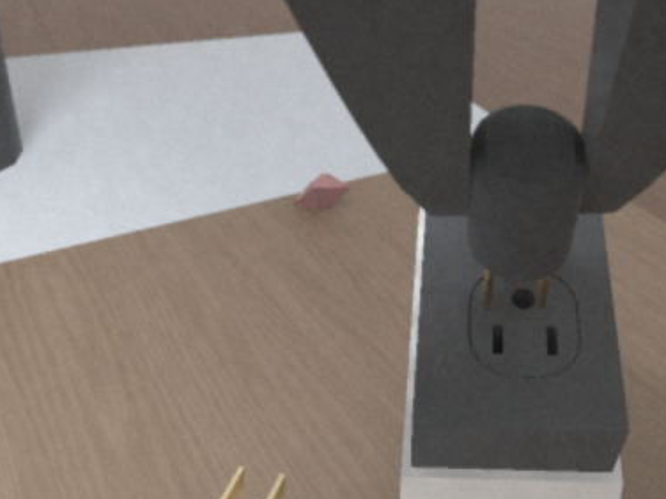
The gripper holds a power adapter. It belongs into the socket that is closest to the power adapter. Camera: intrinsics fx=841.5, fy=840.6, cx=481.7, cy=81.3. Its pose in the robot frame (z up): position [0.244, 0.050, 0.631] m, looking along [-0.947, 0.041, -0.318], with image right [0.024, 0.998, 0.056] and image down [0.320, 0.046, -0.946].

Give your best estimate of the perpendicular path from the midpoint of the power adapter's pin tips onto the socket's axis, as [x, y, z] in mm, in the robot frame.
[8.7, 2.7, -4.1]
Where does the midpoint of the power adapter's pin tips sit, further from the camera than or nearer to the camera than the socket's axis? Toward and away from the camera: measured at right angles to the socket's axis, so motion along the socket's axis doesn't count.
further
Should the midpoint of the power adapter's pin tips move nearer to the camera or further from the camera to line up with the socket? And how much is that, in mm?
nearer, 9.0 mm
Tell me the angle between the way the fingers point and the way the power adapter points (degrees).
1°
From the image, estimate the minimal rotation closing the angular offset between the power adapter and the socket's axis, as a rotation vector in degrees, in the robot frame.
[-1, -1, 0]
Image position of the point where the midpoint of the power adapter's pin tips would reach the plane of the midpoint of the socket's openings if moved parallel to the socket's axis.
[511, 284]
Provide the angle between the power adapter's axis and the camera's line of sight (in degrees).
32°
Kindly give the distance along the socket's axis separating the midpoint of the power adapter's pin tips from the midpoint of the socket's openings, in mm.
2.1 mm
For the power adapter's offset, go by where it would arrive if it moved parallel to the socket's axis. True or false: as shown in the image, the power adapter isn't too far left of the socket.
False
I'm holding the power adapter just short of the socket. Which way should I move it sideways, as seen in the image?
Right.
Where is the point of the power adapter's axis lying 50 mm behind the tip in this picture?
[529, 146]
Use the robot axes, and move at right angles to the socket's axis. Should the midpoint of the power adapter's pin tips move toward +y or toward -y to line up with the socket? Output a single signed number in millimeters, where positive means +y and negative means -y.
2.7
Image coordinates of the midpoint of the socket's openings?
[524, 320]
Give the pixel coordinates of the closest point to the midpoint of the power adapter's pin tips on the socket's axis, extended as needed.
[524, 315]
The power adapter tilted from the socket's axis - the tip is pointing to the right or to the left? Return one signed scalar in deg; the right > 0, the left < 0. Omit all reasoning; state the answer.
1
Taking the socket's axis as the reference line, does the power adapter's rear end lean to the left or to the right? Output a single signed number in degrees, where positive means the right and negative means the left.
-1
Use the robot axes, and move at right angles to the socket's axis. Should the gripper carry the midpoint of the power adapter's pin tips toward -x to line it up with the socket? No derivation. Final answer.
no
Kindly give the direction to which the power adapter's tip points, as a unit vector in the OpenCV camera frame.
[-0.04, 0.71, 0.71]
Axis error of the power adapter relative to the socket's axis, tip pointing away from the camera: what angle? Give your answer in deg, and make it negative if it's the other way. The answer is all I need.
1
